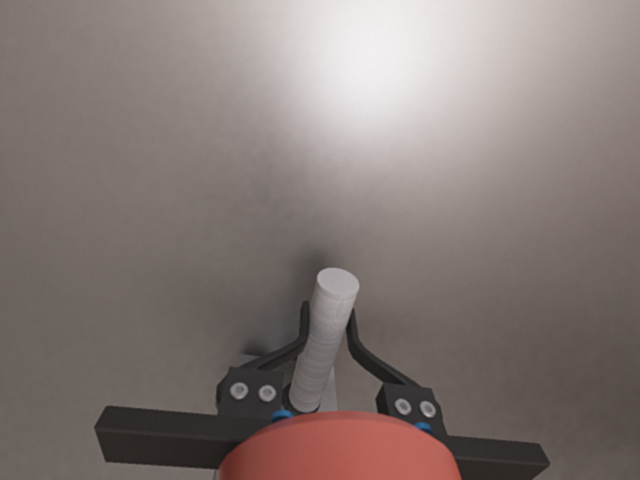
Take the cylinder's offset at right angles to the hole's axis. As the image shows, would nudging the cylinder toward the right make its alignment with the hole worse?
Yes
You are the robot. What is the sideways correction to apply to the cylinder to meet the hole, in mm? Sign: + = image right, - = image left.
-1.8 mm
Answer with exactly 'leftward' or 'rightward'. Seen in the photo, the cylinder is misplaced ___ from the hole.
rightward
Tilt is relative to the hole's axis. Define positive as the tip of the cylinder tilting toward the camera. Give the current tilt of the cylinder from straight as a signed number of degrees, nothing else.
-3.9
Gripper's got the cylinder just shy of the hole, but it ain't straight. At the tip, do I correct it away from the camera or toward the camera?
Toward
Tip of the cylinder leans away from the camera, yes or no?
Yes
